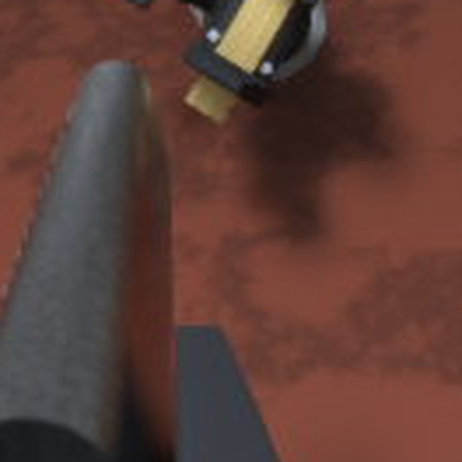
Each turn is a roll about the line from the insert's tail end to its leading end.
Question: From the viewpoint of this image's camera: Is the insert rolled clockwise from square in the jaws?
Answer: No
